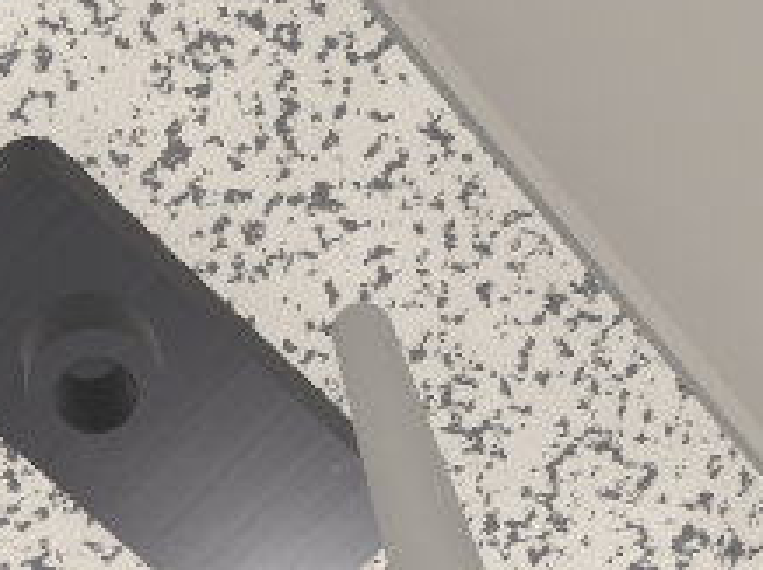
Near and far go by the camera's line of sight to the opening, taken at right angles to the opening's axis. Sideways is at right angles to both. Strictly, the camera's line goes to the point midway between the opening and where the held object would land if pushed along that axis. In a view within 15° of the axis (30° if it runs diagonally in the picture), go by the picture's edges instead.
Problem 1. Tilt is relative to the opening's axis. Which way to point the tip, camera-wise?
Toward the camera.

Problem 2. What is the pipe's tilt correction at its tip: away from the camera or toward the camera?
The tip needs 6° toward the camera.

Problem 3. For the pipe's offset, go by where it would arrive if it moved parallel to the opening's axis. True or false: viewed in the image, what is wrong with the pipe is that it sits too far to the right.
True

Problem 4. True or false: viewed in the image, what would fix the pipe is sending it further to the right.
False

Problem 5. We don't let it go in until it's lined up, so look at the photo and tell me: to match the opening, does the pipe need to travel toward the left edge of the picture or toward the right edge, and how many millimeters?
Toward the left edge, 33.0 mm

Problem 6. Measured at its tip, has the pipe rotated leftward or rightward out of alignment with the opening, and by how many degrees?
Rightward, 5°
